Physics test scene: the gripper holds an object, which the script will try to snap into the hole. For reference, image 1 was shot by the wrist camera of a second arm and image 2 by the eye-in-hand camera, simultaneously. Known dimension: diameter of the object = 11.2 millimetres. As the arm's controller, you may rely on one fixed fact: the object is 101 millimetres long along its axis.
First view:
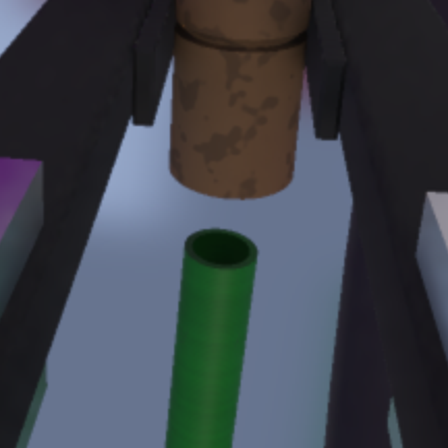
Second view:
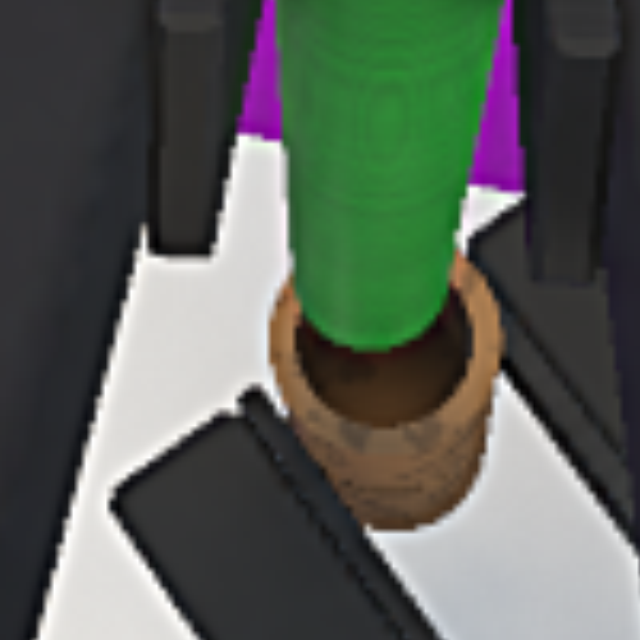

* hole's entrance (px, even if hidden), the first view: [230, 168]
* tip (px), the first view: [221, 248]
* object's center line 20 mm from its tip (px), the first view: [208, 354]
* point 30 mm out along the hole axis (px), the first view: [218, 338]
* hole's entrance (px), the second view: [384, 339]
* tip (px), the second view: [370, 271]
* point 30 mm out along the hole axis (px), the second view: [377, 255]
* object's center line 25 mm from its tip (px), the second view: [376, 180]
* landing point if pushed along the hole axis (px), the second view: [374, 312]
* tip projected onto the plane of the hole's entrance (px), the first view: [227, 161]

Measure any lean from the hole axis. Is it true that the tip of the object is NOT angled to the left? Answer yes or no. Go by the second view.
no

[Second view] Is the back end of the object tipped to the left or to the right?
right

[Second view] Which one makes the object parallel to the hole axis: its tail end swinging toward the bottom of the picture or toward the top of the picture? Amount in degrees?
1° down

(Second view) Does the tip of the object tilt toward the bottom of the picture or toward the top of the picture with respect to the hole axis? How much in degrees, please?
1° down

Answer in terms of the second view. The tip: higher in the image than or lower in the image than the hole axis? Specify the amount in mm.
2 mm higher

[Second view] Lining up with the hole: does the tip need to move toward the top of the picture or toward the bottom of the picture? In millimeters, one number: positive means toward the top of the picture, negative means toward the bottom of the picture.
-2
